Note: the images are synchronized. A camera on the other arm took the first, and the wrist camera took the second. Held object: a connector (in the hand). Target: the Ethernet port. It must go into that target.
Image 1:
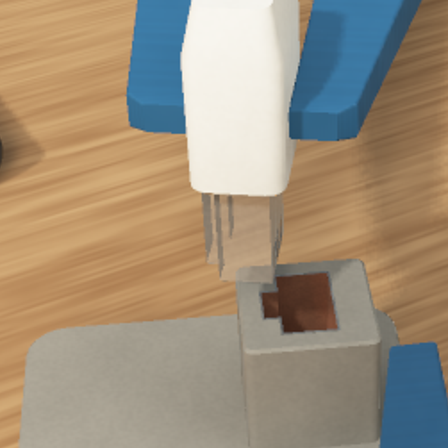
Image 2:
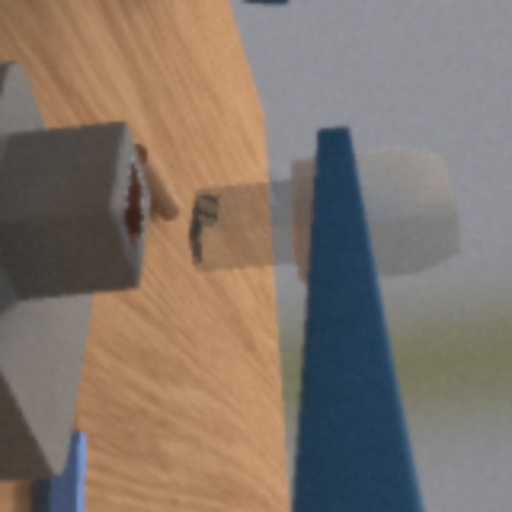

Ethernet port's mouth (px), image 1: (306, 302)
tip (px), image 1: (252, 255)
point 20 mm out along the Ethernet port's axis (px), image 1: (303, 174)
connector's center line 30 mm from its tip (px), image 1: (242, 44)
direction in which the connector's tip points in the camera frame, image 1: [0.00, 0.80, 0.60]
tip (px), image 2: (195, 230)
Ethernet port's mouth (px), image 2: (133, 203)
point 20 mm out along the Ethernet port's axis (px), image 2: (269, 189)
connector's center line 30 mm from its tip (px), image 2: (396, 209)
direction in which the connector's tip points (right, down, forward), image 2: [-0.99, 0.12, 0.06]
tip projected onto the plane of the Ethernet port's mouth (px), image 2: (142, 235)
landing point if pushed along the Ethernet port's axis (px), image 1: (255, 304)

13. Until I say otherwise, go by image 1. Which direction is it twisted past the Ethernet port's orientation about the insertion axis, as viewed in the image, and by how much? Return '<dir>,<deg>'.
clockwise,12

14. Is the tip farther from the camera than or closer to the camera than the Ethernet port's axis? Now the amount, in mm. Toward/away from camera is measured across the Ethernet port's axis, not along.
closer, 0.1 mm

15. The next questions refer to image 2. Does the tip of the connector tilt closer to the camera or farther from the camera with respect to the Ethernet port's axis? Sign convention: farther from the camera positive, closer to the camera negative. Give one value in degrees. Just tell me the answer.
0
